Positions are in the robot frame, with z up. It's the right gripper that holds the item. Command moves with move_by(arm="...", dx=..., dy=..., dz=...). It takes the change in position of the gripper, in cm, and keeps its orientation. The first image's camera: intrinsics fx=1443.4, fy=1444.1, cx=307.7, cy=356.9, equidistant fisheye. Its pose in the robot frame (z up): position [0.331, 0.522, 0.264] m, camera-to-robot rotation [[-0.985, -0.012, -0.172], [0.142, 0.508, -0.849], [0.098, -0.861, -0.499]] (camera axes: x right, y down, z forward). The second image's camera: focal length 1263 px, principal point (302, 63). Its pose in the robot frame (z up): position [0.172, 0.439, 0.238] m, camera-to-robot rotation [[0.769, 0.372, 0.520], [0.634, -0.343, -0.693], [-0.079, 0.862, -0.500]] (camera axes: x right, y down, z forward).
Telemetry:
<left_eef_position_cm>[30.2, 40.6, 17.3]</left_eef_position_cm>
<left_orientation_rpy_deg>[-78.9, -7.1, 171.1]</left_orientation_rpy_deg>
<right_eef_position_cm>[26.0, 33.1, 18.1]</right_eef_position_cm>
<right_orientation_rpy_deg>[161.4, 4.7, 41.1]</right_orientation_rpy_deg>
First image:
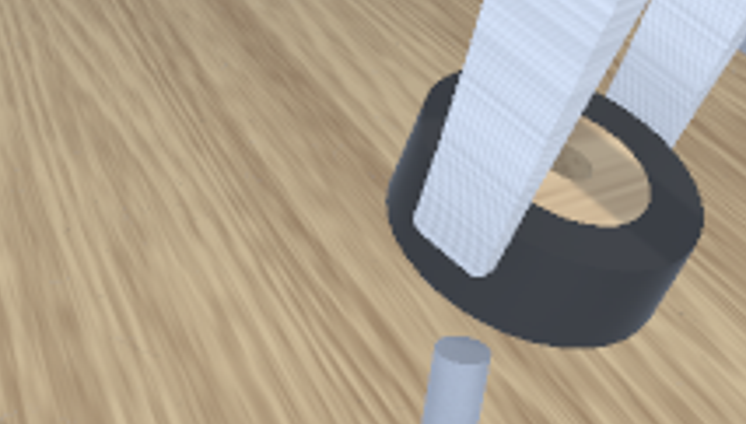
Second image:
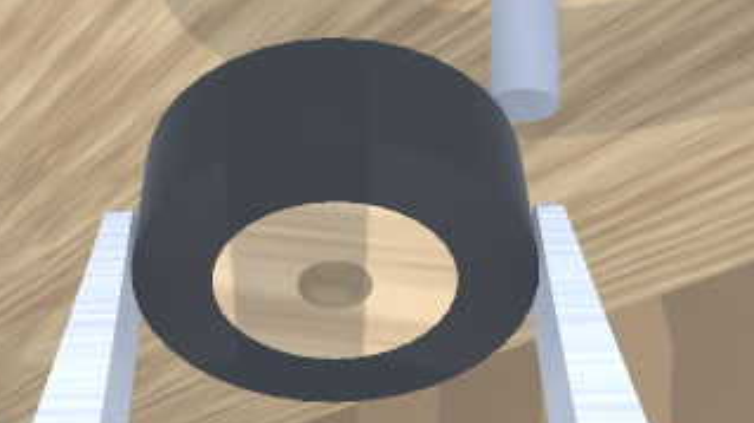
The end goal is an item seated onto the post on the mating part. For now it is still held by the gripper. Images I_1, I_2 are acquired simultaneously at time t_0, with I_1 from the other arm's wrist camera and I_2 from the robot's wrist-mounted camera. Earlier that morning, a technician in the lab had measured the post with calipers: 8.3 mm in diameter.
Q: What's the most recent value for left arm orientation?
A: [-78.9, -7.1, 171.1]
